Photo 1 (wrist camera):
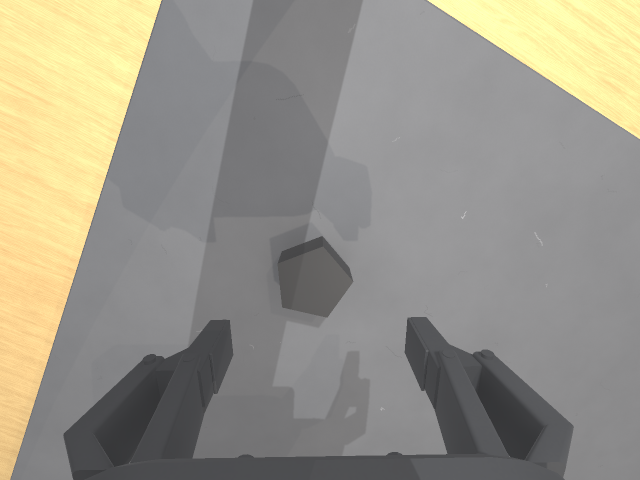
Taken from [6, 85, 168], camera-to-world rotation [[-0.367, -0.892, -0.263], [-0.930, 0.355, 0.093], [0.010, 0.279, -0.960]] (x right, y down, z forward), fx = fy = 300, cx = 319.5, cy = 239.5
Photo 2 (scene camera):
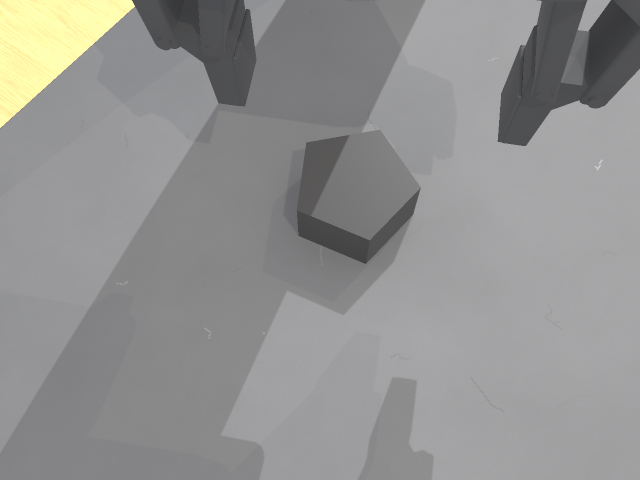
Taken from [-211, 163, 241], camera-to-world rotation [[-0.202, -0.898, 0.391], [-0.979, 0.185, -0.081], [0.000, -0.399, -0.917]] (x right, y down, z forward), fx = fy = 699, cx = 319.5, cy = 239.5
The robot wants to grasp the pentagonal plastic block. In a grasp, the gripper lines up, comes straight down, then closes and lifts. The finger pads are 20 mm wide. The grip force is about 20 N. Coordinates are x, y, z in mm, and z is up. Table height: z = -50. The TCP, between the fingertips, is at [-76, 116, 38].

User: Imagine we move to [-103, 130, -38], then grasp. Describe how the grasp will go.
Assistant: It slips out as the fingers close.

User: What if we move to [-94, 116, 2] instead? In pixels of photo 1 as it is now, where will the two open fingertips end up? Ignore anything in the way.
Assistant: [259, 327] and [398, 325]

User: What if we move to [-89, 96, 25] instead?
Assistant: [282, 330] and [441, 327]
